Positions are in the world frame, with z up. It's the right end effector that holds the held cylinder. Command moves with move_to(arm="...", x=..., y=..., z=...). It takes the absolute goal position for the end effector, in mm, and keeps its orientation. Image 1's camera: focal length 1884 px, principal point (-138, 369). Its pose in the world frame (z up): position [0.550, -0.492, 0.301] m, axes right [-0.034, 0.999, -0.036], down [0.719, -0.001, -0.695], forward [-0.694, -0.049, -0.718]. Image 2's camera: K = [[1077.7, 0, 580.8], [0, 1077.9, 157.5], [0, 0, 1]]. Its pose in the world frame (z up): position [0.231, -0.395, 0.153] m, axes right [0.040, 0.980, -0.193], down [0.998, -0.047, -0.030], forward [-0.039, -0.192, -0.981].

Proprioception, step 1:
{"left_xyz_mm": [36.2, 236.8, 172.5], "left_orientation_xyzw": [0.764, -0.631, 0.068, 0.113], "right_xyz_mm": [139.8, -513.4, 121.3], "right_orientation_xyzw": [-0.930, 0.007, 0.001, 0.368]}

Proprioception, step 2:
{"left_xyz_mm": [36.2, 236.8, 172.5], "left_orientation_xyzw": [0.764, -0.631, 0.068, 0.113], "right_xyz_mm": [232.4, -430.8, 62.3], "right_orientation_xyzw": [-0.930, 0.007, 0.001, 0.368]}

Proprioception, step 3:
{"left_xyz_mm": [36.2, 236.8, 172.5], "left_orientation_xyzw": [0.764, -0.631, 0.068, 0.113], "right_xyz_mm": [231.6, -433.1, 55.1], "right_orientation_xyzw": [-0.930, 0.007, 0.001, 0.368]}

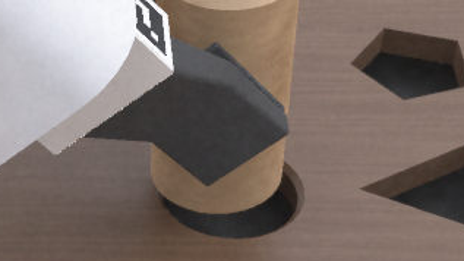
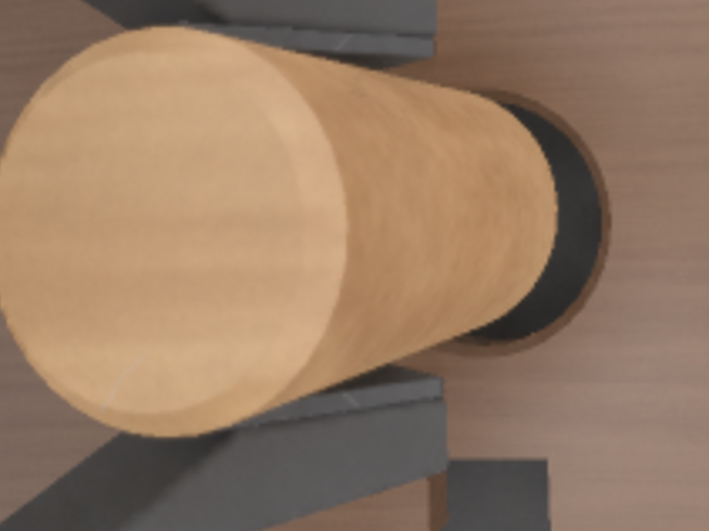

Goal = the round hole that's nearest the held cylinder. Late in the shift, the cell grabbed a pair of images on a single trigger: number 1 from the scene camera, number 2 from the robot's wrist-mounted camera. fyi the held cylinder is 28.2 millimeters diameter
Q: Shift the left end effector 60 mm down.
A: move_to(arm="left", x=36.2, y=236.8, z=112.5)
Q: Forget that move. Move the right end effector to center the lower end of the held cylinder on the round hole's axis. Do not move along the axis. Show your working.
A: Now at [231.6, -433.1, 55.1]
Move by [1.6, 3.2, 0.0]
x: 231.6 + 1.6 = 233.2
y: -433.1 + 3.2 = -429.9
z: 55.1 + 0.0 = 55.1
Final answer: move_to(arm="right", x=233.2, y=-429.9, z=55.1)
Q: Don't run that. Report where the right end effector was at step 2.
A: [232.4, -430.8, 62.3]
